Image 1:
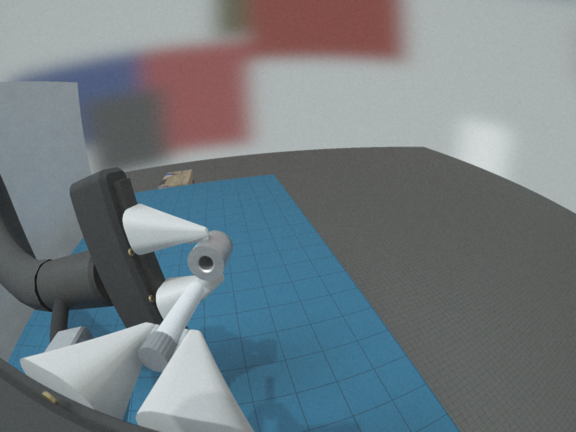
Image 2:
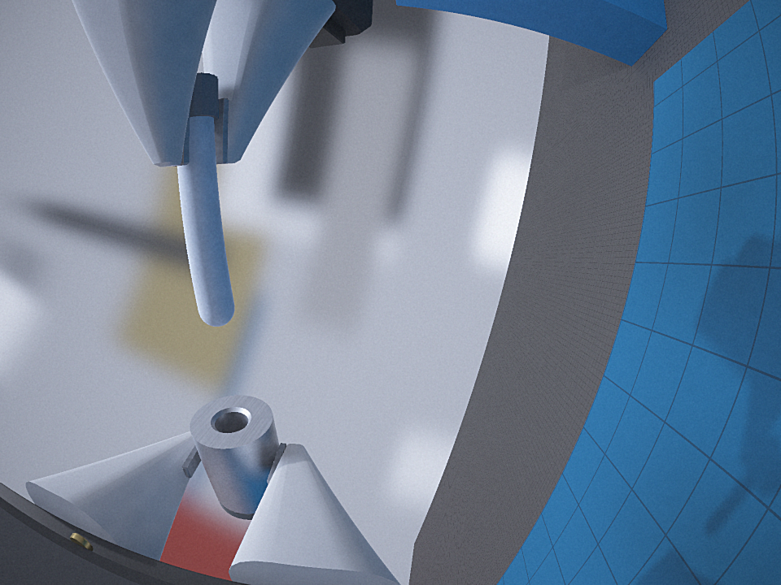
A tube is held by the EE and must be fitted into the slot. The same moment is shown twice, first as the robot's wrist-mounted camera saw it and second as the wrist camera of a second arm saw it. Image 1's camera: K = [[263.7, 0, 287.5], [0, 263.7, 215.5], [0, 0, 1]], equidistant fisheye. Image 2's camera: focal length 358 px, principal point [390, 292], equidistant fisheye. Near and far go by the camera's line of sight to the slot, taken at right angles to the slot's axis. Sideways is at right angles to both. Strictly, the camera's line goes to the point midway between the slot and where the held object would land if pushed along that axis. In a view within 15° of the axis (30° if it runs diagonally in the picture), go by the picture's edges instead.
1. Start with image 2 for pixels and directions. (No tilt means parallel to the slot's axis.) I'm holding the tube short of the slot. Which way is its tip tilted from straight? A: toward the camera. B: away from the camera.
A
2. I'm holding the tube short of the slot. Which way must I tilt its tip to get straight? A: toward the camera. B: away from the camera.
B
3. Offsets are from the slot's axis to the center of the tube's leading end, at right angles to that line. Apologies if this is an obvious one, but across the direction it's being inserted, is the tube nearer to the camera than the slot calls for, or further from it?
further
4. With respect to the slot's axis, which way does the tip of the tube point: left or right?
right
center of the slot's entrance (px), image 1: [205, 263]
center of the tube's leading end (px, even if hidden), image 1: [198, 286]
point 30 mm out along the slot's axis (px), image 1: [189, 289]
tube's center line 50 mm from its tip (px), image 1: [158, 349]
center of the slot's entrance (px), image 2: [230, 419]
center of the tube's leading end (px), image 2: [220, 325]
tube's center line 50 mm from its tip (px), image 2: [194, 104]
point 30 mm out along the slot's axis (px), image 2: [206, 311]
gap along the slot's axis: 26 mm
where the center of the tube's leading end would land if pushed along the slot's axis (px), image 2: [239, 413]
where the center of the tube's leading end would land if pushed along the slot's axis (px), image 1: [210, 265]
